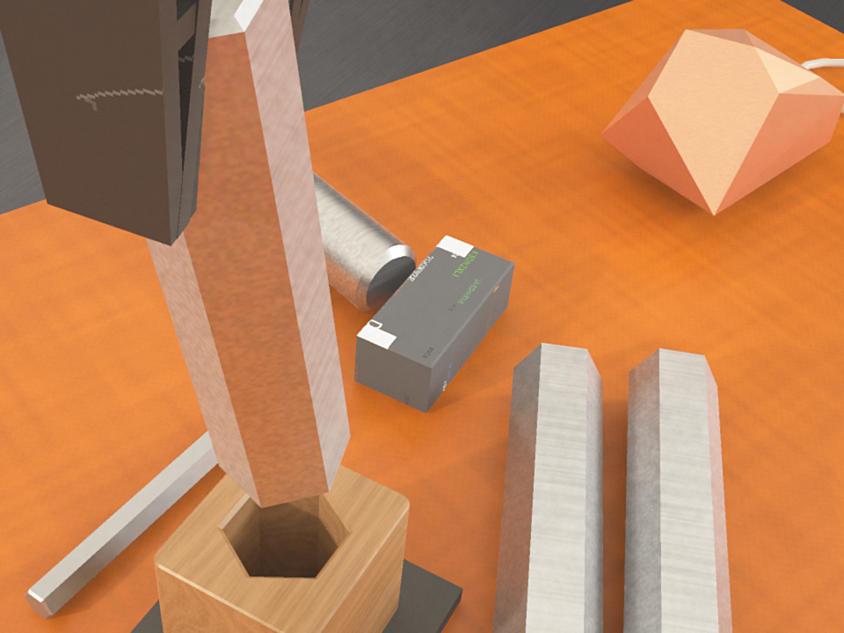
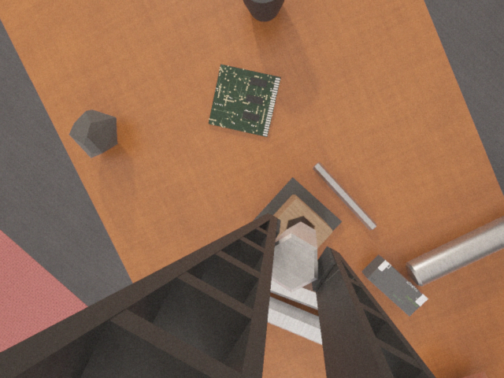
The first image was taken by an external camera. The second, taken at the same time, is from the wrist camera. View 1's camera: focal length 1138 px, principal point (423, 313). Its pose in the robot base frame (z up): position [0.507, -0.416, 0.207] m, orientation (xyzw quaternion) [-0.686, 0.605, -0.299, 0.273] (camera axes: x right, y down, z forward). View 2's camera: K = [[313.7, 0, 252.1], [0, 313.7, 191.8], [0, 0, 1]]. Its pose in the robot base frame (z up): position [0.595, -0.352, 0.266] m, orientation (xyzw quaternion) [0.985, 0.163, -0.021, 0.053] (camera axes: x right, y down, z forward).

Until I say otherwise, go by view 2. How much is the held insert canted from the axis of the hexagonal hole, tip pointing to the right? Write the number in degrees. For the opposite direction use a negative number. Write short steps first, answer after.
Tip at (300, 238)
50 mm back along its center line: (297, 248)
If it were straight, that would be at (310, 262)
The difference has a component of 13.0 px to the left
At about 1.99 px/mm, that's 13.0 / 1.99 = 6.5 mm
Its back end leans asin(6.5 / 50) = 7° that way, so its tip points to the right
Answer: 7
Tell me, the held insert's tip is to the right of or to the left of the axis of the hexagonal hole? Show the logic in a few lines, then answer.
Tip at (300, 238), hexagonal hole at (300, 231)
Gap along the axis ≈ 22.1 mm
Pushed straight in, it lands at (298, 230)
Its miss has a component of 1.9 px to the left
Scale that way ≈ 1.37 px/mm
Offset = 1.9 / 1.37 = 1.4 mm
Answer: left
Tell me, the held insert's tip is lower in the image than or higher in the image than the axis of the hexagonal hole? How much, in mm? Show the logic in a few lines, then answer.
Tip at (300, 238), hexagonal hole at (300, 231)
Gap along the axis ≈ 22.1 mm
Pushed straight in, it lands at (298, 230)
Its miss has a component of 0.2 px toward the top of the picture
Scale that way ≈ 1.34 px/mm
Offset = 0.2 / 1.34 = 0.1 mm
Answer: higher, 0.1 mm
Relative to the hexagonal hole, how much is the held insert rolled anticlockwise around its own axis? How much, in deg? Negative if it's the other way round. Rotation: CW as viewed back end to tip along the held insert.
13
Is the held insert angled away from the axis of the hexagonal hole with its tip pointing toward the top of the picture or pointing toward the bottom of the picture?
down
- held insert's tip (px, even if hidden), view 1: (286, 454)
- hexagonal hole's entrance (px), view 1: (285, 528)
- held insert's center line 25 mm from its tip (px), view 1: (265, 367)
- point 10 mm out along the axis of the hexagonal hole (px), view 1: (285, 493)
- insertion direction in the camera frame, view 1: [-0.08, 0.74, 0.67]
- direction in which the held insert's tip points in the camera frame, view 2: [0.19, 0.04, 0.98]
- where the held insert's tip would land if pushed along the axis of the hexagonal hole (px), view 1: (286, 534)
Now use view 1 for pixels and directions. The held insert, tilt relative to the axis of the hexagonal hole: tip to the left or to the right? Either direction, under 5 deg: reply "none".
right
